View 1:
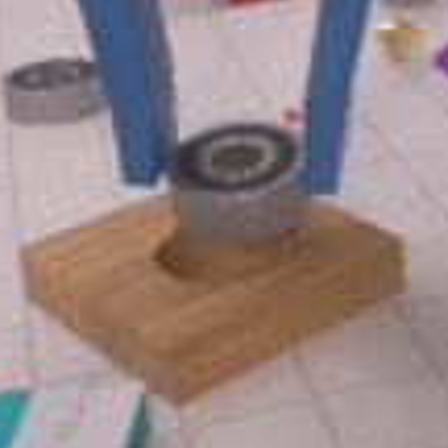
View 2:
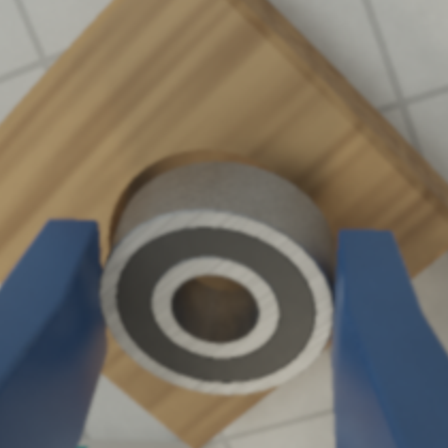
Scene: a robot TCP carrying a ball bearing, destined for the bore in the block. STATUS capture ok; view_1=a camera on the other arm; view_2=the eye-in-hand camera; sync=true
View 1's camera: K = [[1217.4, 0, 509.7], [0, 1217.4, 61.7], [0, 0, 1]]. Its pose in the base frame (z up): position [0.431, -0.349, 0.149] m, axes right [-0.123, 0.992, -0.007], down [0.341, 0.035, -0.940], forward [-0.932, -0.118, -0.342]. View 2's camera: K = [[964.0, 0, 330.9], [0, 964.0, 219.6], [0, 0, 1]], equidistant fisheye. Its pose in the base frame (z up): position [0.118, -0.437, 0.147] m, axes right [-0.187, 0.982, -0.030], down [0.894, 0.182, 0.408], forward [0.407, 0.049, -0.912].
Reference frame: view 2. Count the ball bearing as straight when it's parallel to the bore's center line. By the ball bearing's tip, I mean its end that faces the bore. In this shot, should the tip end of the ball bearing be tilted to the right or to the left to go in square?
It should be tilted to the right.
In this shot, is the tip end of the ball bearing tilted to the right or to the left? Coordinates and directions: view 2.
It's tilted to the left.
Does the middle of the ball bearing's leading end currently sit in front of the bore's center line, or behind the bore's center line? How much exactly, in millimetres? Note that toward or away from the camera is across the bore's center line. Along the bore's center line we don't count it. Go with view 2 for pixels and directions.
In front, 4.7 mm
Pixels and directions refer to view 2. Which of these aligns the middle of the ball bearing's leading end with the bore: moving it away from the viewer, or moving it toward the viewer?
Away
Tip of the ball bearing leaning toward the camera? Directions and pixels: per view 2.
Yes
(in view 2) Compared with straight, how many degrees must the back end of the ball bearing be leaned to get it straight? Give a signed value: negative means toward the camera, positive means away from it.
-10°
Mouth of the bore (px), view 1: (228, 246)
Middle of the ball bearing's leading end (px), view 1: (243, 199)
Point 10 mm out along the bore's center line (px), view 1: (224, 208)
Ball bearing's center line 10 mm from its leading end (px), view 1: (238, 164)
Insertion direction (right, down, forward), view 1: [0.01, 0.94, 0.34]
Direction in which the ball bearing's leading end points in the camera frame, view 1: [0.00, 0.87, 0.50]
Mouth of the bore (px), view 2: (211, 249)
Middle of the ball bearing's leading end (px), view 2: (225, 257)
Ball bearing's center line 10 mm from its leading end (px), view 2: (217, 300)
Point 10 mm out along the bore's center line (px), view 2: (201, 278)
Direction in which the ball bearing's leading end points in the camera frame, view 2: [0.03, -0.56, 0.83]
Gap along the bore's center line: 10.3 mm
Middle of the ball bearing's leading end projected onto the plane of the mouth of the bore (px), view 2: (234, 228)
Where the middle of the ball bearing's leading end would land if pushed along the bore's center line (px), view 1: (246, 238)
